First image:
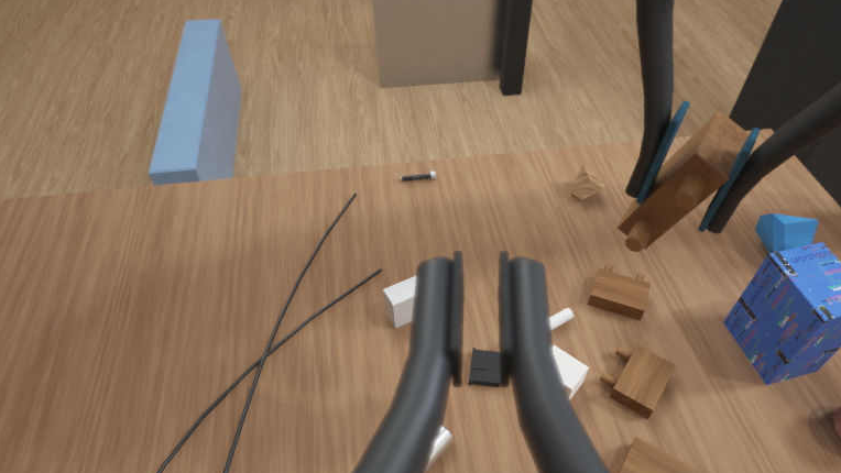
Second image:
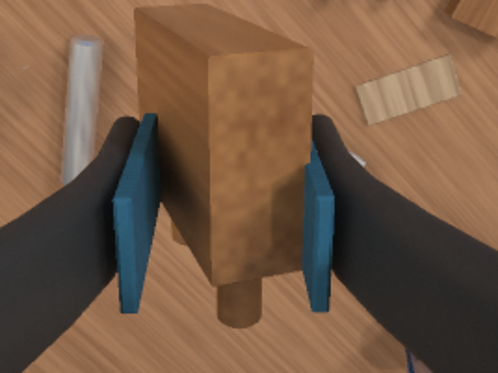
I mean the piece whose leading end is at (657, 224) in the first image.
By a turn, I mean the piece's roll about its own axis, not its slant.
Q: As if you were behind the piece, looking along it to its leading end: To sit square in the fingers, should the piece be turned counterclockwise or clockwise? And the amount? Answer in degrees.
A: 18° clockwise

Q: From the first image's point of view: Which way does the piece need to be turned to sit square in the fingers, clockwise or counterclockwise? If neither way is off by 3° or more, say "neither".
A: Counterclockwise

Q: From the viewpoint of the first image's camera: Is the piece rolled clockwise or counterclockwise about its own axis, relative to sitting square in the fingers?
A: Clockwise
